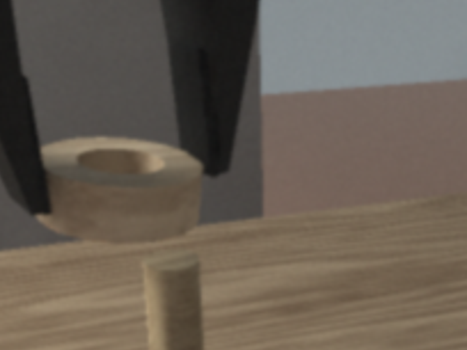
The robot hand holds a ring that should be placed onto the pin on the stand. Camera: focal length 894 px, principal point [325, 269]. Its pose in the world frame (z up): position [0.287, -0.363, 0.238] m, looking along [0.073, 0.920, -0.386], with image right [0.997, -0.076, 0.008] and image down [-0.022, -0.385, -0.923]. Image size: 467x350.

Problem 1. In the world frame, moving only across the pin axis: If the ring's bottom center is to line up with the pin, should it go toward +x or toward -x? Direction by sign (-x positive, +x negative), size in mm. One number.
-10.3

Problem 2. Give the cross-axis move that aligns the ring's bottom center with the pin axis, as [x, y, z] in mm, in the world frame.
[10.3, 7.6, 0.0]

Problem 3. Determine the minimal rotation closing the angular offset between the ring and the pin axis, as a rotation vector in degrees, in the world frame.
[-1, -7, 0]

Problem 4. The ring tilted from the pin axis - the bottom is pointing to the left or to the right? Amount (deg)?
7° left

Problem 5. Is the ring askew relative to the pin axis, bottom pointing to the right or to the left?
left

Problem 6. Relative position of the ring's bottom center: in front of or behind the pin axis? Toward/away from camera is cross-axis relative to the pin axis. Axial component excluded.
in front

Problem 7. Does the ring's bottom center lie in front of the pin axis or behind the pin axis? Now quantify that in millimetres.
6.2 mm in front

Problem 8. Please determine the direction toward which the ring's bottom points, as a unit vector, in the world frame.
[-0.12, 0.01, -0.99]

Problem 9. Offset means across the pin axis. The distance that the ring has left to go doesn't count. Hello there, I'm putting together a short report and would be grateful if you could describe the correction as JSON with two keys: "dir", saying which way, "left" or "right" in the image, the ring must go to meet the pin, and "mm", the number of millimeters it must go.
{"dir": "right", "mm": 11.2}

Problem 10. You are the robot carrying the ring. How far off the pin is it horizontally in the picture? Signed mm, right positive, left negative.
-11.2 mm
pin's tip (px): [171, 259]
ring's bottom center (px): [118, 213]
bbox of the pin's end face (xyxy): [143, 249, 199, 270]
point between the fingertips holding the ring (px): [122, 187]
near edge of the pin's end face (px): [172, 269]
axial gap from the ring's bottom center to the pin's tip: 14.3 mm
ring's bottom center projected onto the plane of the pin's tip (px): [123, 272]
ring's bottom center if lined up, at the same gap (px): [167, 202]
